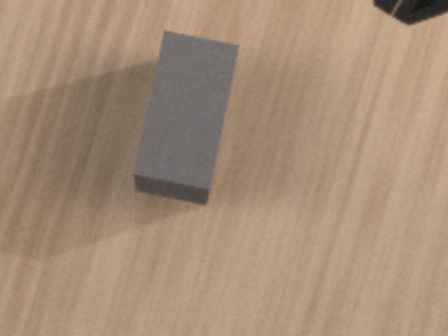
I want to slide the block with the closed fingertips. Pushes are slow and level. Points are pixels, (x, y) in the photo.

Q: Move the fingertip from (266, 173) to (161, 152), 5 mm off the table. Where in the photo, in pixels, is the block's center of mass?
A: (186, 120)

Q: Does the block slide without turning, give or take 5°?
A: No.
